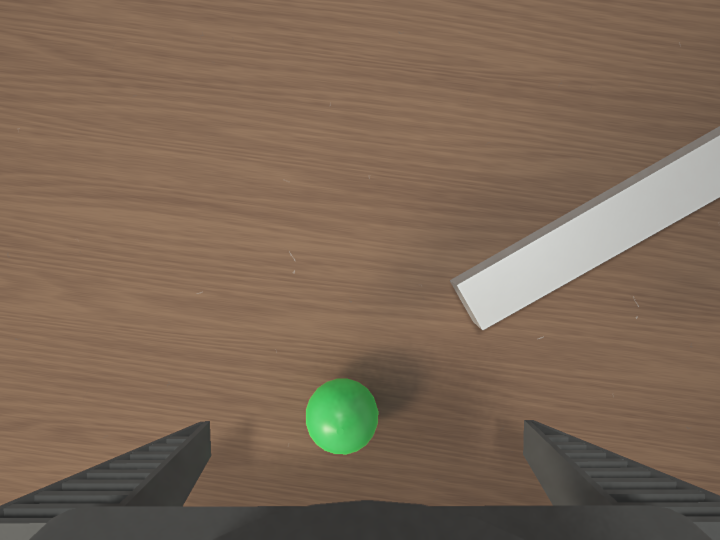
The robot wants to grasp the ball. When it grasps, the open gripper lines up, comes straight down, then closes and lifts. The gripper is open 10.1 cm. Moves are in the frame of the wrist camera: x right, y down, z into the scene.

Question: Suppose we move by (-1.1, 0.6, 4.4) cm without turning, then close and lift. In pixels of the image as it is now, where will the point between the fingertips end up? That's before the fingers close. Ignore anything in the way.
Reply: (337, 413)

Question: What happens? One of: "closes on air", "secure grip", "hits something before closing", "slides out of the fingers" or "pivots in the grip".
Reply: secure grip

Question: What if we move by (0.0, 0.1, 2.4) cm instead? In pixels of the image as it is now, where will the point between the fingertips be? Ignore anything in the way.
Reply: (365, 416)

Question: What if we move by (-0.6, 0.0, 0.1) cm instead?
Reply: (347, 437)

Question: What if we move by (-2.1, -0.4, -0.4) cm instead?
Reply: (301, 428)

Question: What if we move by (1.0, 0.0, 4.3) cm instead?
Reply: (389, 400)
